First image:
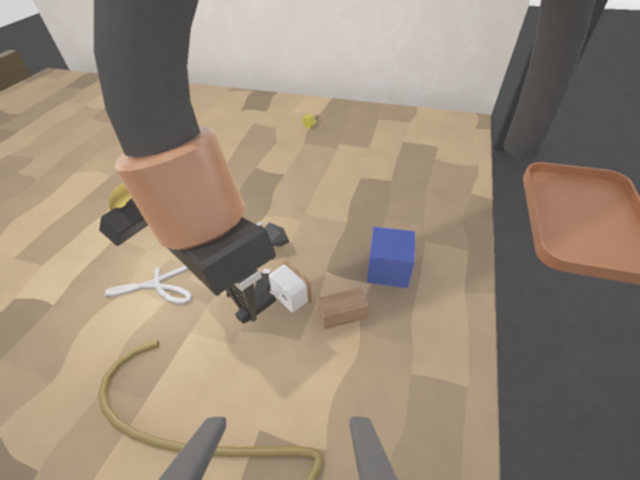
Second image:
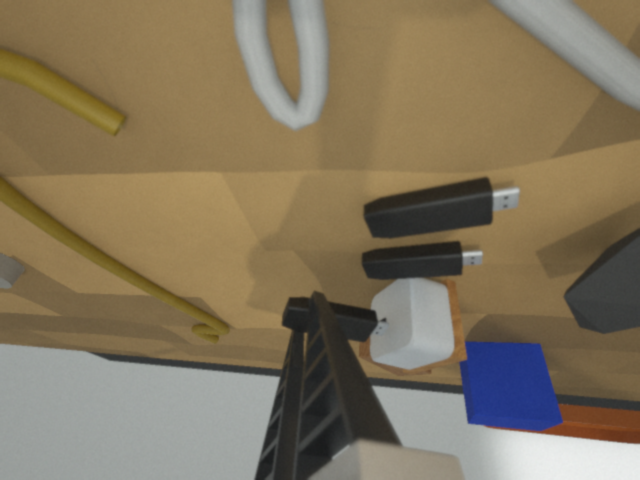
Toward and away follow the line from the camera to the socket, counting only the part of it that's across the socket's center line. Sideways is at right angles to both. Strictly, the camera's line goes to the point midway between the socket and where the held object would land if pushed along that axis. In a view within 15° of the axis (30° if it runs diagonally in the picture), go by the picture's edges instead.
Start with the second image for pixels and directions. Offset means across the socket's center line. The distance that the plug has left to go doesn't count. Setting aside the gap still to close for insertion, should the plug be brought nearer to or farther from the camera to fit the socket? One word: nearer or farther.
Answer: farther
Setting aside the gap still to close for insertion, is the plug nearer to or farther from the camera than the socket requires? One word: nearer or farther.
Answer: nearer
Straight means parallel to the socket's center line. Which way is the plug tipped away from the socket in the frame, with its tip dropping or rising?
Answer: rising
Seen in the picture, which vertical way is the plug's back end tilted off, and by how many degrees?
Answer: Down, 4.3°
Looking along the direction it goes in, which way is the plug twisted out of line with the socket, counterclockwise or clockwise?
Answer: It's twisted 17.6° counterclockwise out of line.
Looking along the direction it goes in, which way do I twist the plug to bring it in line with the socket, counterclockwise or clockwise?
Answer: Twist it 17.6° clockwise.
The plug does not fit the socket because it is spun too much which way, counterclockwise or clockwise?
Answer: counterclockwise
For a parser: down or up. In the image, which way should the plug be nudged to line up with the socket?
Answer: up
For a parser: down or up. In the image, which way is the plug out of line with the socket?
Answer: down
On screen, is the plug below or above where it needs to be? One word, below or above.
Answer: below
